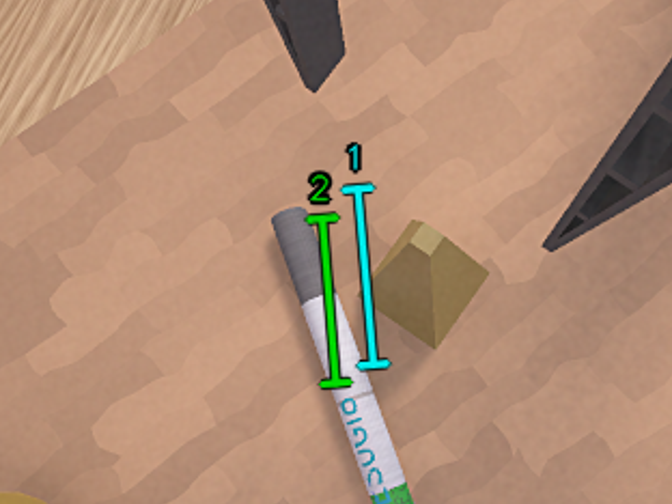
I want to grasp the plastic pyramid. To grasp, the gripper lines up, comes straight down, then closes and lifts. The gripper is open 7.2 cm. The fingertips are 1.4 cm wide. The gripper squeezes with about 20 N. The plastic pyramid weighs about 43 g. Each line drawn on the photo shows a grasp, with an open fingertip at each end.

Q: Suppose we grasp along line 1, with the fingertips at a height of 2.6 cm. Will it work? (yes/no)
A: no
